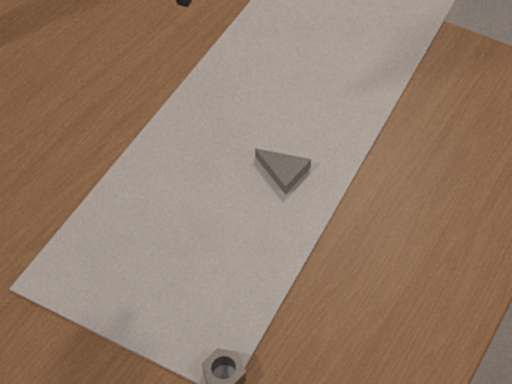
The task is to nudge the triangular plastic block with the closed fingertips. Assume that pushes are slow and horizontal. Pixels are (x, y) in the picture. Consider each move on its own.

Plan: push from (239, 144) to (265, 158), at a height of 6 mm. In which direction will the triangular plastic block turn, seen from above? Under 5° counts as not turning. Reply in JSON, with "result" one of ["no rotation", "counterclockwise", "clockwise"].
{"result": "no rotation"}

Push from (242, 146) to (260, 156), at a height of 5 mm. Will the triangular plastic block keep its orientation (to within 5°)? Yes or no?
Yes

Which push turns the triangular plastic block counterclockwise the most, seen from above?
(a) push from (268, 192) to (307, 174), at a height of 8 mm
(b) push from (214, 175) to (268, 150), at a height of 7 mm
(a)
